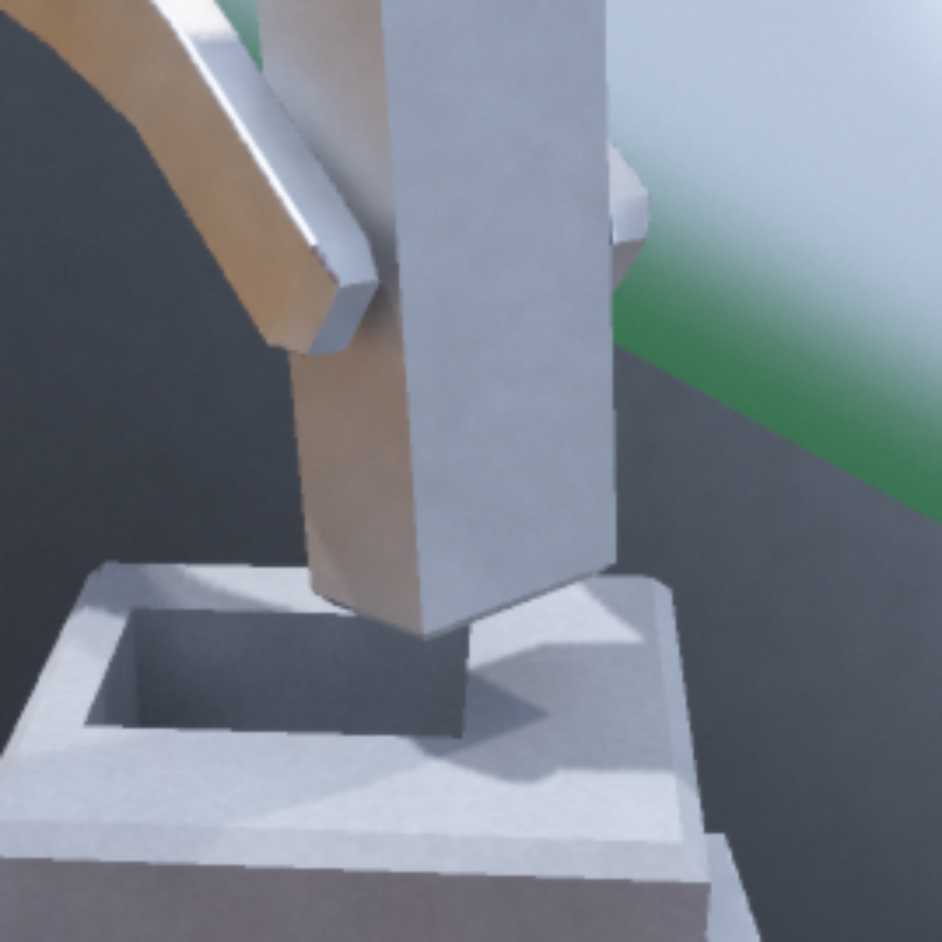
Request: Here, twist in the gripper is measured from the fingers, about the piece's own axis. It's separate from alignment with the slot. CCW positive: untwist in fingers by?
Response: -3°
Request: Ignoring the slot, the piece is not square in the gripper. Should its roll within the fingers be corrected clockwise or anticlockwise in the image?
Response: Clockwise
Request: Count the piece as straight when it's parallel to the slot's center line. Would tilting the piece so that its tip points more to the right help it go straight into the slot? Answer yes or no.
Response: no
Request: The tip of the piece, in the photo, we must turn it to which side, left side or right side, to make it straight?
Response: left
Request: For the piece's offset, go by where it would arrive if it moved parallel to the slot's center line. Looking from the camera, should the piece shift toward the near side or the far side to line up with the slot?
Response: Far side
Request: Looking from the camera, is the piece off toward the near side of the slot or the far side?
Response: Near side
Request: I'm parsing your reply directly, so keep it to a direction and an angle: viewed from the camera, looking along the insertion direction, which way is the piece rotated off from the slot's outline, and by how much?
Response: counterclockwise 43°
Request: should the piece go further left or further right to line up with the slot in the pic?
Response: further left
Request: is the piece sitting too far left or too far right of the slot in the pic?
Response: too far right
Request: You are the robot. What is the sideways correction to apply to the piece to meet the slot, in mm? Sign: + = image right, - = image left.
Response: -10.9 mm
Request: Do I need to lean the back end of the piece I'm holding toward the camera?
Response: Yes.
